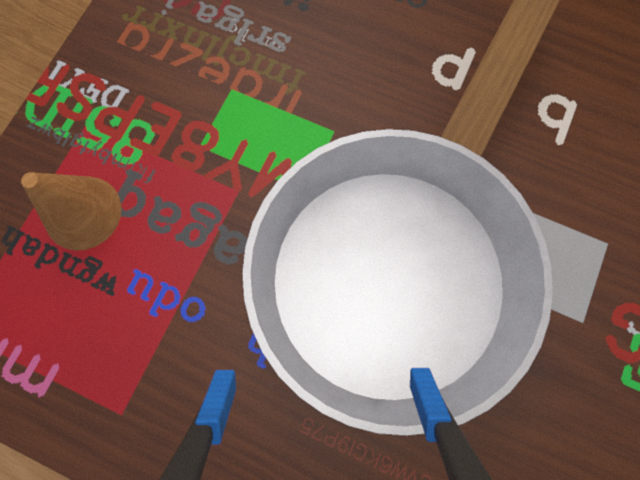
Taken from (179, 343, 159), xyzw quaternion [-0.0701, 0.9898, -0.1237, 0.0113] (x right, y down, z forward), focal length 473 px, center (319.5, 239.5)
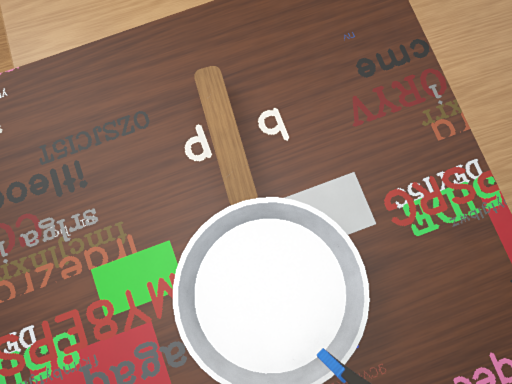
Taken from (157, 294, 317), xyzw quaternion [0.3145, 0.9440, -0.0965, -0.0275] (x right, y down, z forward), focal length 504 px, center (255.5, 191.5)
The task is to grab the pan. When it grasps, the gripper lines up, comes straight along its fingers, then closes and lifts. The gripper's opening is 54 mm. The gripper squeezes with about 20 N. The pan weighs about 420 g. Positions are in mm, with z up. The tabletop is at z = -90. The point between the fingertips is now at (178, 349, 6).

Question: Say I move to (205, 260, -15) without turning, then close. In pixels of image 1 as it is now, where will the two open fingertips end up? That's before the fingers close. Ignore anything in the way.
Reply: (220, 141) and (354, 139)

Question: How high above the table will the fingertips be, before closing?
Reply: 75 mm

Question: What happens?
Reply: The fingers miss it, and close on air.

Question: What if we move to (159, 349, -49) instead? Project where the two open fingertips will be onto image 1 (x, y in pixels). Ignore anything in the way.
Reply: (302, 381) and (430, 379)

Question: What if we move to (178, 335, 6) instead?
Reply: (243, 336) and (413, 334)
